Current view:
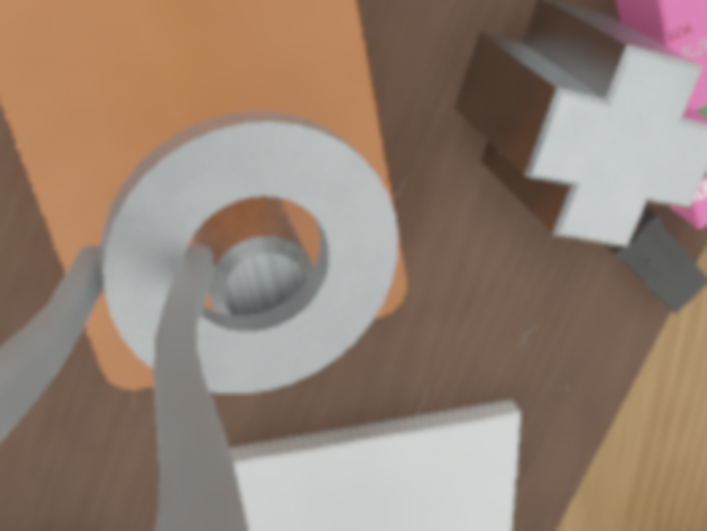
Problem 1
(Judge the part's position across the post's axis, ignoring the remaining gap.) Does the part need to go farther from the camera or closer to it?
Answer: Farther from the camera, by 8.7 mm.

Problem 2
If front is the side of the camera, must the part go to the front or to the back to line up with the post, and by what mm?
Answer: To the back, 8.7 mm.

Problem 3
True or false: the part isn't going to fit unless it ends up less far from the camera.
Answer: False

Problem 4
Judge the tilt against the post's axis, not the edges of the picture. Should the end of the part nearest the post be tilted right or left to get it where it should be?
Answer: right
